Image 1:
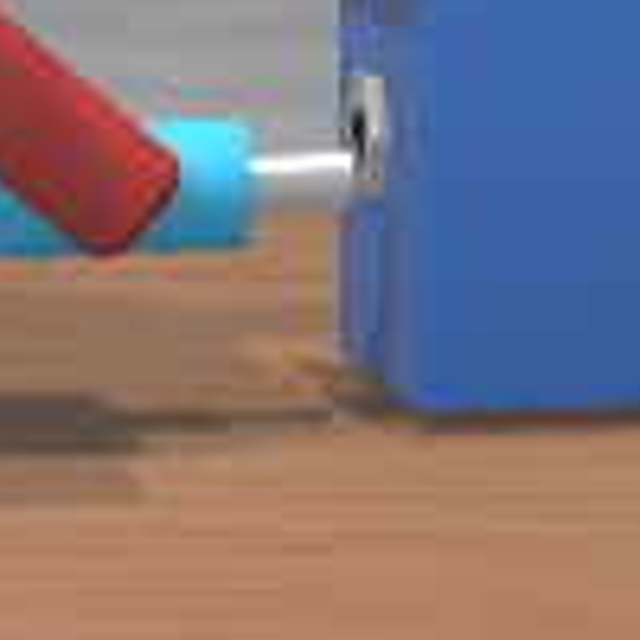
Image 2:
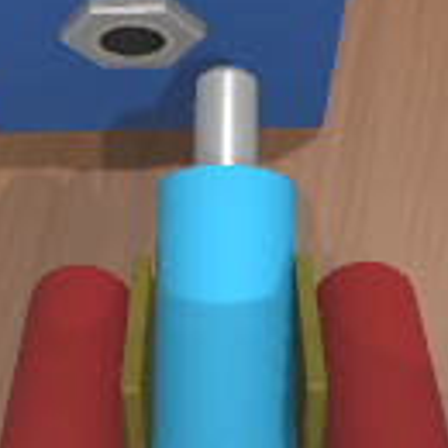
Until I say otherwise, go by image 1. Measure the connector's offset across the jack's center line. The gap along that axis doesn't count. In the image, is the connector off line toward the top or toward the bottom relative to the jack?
Toward the bottom

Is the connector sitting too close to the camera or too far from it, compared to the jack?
Too close

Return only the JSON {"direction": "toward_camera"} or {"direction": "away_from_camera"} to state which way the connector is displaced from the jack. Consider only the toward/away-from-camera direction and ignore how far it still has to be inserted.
{"direction": "toward_camera"}

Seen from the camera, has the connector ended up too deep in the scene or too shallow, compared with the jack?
Too shallow
